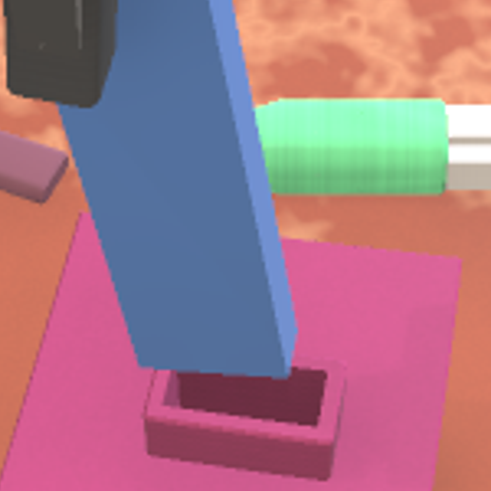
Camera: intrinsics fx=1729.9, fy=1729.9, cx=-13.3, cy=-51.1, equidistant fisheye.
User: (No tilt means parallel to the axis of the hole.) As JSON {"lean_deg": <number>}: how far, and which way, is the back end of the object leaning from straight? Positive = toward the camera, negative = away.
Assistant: {"lean_deg": -3.0}
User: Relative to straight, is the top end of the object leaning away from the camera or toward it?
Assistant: It leans 3.0 degrees away from the camera.
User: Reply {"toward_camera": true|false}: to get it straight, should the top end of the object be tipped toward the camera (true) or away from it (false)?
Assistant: {"toward_camera": true}
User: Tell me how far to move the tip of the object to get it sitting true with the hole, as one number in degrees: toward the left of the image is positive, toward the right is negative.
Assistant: 6.9°
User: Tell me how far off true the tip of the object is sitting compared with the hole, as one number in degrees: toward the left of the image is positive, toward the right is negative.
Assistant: -6.9°
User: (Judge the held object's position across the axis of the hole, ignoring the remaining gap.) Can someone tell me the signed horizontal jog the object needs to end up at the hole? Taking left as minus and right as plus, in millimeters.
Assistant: +3 mm
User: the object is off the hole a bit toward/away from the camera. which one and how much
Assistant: toward, 1 mm
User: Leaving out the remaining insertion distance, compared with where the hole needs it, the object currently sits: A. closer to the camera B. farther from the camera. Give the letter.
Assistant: A
